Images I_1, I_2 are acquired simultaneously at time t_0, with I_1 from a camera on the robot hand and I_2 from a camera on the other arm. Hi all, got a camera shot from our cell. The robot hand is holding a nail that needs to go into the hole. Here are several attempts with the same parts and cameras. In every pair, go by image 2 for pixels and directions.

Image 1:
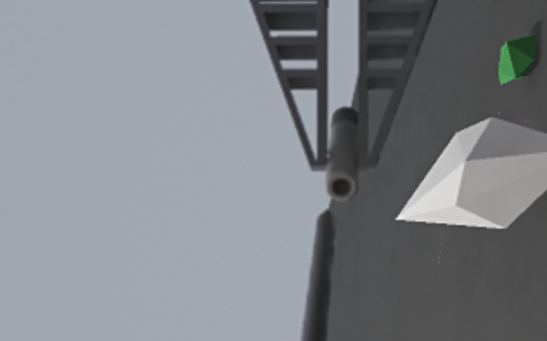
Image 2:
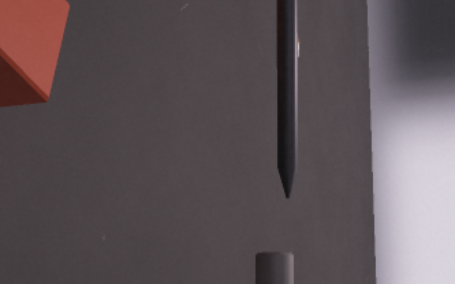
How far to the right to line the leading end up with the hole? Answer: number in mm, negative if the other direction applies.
-2.2

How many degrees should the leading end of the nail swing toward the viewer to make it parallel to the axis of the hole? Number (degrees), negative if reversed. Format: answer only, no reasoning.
5
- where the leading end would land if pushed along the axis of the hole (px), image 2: x=287, y=253

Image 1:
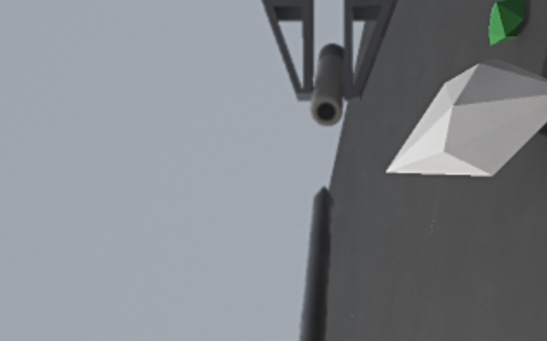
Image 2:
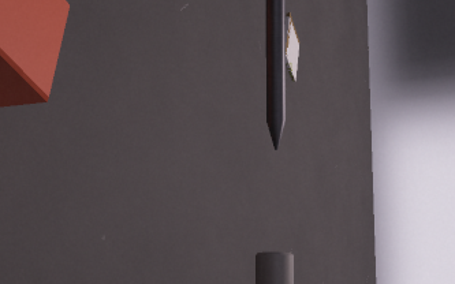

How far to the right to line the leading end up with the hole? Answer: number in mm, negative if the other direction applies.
-0.2

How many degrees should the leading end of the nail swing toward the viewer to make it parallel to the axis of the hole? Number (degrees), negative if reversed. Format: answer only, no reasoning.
-1

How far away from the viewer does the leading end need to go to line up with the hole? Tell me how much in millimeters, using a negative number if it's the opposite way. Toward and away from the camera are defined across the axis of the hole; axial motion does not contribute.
-6.9
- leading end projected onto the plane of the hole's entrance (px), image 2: x=275, y=255
